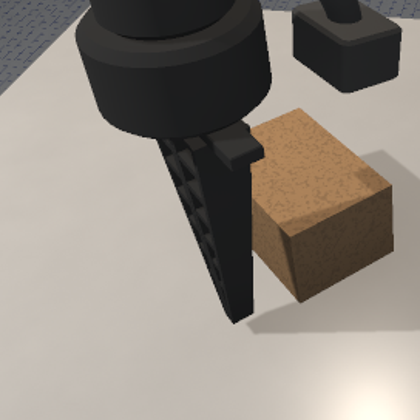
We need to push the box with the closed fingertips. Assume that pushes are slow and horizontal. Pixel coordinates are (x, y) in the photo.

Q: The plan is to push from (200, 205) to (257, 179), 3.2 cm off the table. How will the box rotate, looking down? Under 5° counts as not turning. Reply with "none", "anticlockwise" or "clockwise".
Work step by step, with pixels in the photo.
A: In the photo, it goes mostly right.
The center of mass is at (299, 199). Projected to the push's height, it's at (298, 189).
The push's line passes above the center of mass.
Pushing right, above the center of mass, turns it clockwise.
Answer: clockwise
